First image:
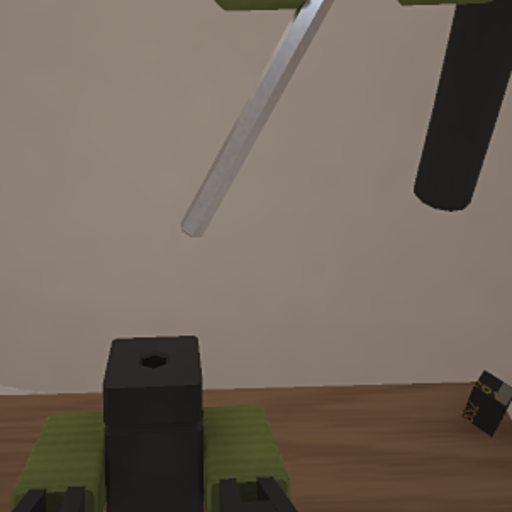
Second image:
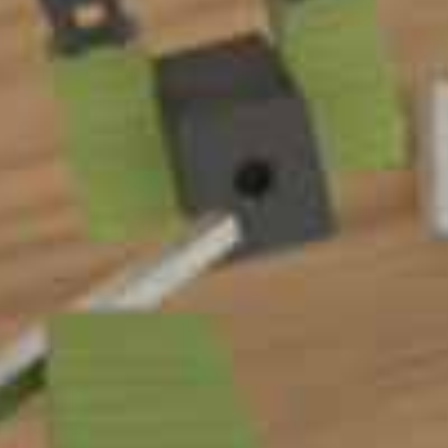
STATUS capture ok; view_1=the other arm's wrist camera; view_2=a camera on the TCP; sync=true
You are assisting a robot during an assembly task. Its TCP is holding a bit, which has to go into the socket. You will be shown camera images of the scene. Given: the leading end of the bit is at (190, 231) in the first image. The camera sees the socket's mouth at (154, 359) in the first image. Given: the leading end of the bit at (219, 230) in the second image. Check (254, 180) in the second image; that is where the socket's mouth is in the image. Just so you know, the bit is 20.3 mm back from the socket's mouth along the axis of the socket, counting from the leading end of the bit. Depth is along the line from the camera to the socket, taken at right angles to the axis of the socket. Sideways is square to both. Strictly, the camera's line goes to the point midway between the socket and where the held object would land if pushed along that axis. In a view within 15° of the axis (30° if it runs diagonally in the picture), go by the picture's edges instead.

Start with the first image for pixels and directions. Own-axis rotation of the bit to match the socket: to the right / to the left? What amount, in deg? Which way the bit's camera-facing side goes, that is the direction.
Can't tell exactly from this view: somewhere between 28 deg left and 1 deg right. I'd look again from closer, or from another side.

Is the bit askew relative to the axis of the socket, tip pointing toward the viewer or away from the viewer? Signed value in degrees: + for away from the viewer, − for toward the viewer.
14

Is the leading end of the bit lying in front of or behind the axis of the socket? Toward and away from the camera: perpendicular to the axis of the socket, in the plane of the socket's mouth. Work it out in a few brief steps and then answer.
The first image: tip at (190, 231), socket at (154, 359)
The second image: tip at (219, 230), socket at (254, 180)
Let g be the gap along the axis, d the offset away from the first image's camera, and s the offset to the right in the first image
s ≈ 5.3 mm
In the first image it looks 15.6 mm out along the axis: 0.88 g + 0.47 d - 0.02 s = 15.6
In the second image it looks 2.2 mm out along the axis: 0.37 g + 0.91 d - 0.18 s = 2.2
Solving: g = 20.4 mm, d = -4.8 mm
Answer: In front

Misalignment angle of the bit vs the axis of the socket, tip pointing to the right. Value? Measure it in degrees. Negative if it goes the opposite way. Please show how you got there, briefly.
Tip at (190, 231)
30 mm back along its center line: (302, 28)
If it were straight, that would be at (187, 2)
The difference has a component of 107.6 px to the right
At about 8.04 px/mm, that's 107.6 / 8.04 = 13.4 mm
Its rear end leans asin(13.4 / 30) = 27° that way, so its tip points to the left
Answer: -27
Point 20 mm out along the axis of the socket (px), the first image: (151, 224)
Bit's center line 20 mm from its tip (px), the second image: (117, 304)
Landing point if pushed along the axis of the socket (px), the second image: (188, 144)
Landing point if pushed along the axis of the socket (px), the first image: (192, 376)
